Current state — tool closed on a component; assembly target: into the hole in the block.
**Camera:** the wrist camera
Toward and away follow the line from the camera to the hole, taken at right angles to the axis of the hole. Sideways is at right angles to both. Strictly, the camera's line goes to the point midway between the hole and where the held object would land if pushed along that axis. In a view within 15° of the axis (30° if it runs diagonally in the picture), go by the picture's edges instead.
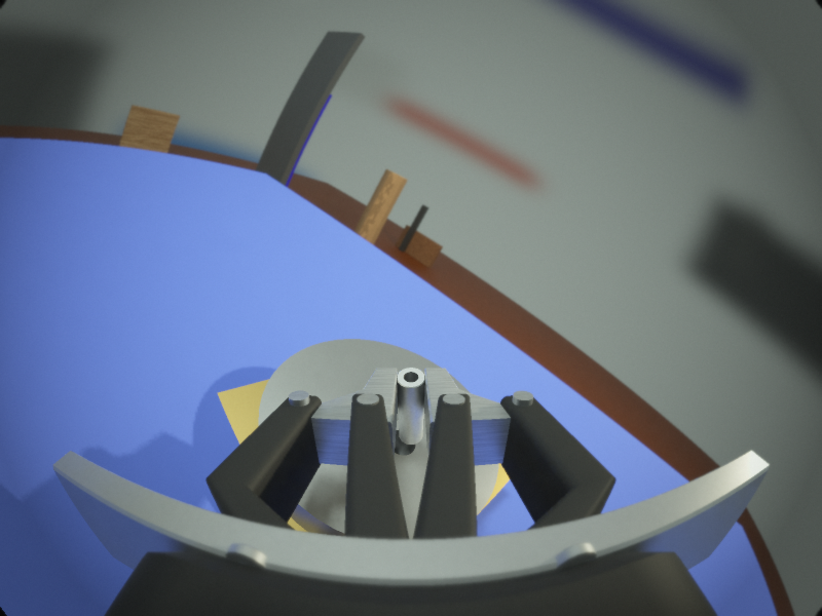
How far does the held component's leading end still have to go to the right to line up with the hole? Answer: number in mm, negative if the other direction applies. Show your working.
Tip at (410, 435), hole at (401, 442)
Gap along the axis ≈ 4.8 mm
Pushed straight in, it lands at (406, 442)
Its miss has a component of 4.3 px to the right
Scale that way ≈ 3.0 px/mm
Offset = 4.3 / 3.0 = 1.4 mm
So: -1.4
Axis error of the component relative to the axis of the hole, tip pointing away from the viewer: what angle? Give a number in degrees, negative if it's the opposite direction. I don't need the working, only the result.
11
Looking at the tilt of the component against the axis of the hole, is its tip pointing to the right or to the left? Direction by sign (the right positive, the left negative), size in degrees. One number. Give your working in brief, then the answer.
Tip at (410, 435)
20 mm back along its center line: (410, 394)
If it were straight, that would be at (435, 396)
The difference has a component of 21.5 px to the left
At about 3.56 px/mm, that's 21.5 / 3.56 = 6.0 mm
Its tail end leans asin(6.0 / 20) = 17° that way, so its tip points to the right
So: 17
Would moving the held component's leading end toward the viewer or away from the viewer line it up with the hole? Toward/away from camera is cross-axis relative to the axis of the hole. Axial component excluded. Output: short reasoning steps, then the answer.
Tip at (410, 435), hole at (401, 442)
Gap along the axis ≈ 4.8 mm
Pushed straight in, it lands at (406, 442)
Its miss has a component of 2.3 px away from the viewer
Scale that way ≈ 2.3 px/mm
Offset = 2.3 / 2.3 = 1.0 mm
So: toward
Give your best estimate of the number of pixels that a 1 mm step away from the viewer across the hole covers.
2.3
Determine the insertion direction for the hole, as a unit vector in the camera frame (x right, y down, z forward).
[-0.35, 0.80, 0.48]
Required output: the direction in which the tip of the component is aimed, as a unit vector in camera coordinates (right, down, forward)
[0.00, 0.84, 0.54]
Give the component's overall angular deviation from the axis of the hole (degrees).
20
